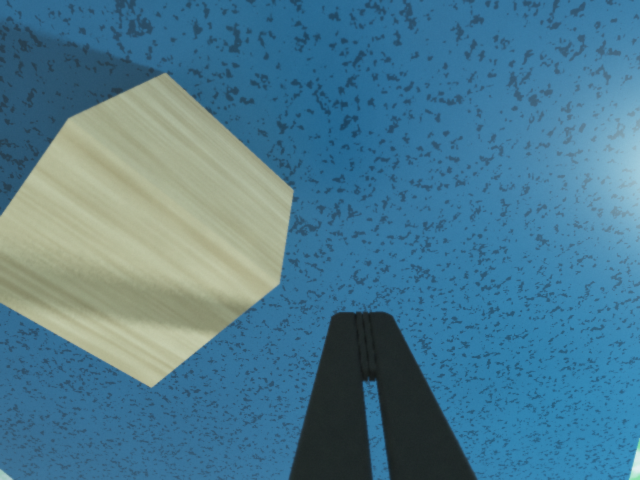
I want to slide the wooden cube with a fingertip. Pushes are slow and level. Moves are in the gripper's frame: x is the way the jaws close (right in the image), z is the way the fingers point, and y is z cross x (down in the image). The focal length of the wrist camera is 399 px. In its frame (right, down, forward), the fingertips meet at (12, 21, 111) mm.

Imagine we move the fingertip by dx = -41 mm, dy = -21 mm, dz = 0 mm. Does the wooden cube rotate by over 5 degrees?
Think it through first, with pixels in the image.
The push goes from (361, 316) to (201, 253).
In the image, it goes mostly left.
The center of mass is at (158, 225). Projected to the push's height, it's at (137, 255).
The push's line passes above the center of mass.
Pushing left, above the center of mass, turns it counterclockwise.
Answer: Yes

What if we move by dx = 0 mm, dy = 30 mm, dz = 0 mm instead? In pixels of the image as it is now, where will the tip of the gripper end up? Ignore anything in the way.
(357, 387)
